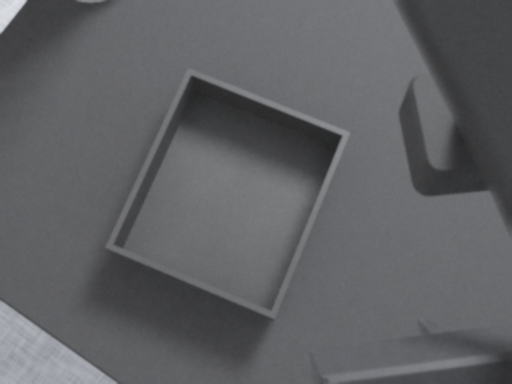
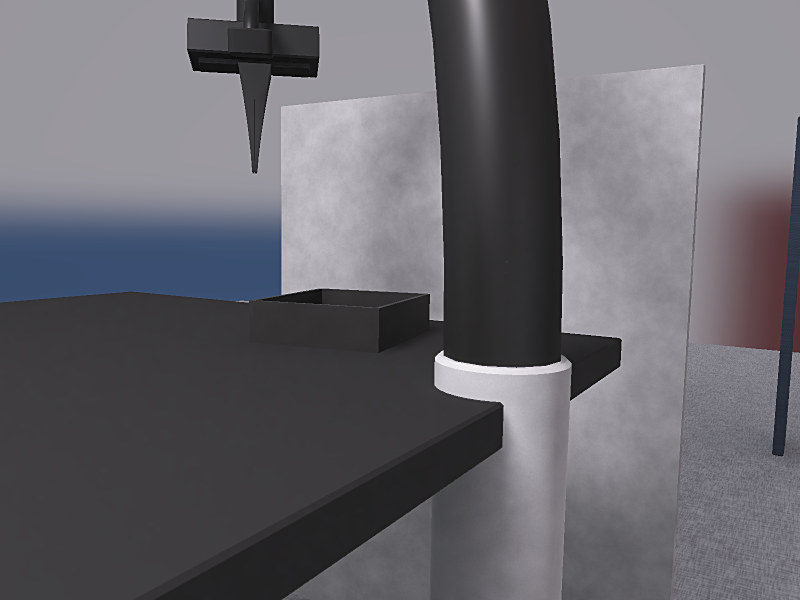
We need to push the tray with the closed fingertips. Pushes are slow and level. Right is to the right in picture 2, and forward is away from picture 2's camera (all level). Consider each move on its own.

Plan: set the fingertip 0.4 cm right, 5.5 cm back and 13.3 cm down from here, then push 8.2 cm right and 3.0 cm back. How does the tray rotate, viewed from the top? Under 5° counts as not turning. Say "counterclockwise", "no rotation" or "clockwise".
no rotation

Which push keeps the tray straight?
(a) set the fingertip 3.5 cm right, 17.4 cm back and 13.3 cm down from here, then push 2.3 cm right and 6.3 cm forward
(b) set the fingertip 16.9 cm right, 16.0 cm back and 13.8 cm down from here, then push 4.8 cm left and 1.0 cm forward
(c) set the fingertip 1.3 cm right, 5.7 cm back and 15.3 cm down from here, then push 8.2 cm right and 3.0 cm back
(c)

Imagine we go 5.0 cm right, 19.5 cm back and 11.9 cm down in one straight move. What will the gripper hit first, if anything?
Nothing

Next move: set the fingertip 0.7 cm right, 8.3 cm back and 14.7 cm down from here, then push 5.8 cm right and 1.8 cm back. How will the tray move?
It slides, and turns counterclockwise by about 5° (seen from above).

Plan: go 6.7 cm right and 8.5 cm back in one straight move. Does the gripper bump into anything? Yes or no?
No

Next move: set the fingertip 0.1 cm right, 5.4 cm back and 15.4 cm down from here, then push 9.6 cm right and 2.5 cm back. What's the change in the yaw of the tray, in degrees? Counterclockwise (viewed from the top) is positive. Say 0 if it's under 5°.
-7

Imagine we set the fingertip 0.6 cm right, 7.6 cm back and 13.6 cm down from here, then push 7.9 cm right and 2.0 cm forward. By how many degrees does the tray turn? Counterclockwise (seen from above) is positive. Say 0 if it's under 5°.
-18

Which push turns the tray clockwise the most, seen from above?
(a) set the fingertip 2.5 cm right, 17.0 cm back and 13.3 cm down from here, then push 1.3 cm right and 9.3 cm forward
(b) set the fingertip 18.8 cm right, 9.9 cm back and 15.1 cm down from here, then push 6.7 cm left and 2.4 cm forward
(a)

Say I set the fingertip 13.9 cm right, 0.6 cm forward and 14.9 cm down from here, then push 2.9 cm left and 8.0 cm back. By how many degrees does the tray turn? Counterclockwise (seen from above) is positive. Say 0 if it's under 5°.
0

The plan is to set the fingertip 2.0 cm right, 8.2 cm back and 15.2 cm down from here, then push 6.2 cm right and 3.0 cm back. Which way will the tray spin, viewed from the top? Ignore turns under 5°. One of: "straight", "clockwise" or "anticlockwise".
anticlockwise

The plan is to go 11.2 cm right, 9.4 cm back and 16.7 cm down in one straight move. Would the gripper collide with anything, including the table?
Yes.

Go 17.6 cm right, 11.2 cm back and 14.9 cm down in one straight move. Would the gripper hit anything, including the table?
Yes

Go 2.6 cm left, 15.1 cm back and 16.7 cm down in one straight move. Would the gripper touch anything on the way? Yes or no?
Yes

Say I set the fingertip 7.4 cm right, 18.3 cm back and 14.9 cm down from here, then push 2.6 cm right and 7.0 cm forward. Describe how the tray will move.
It slides along with almost no turn.
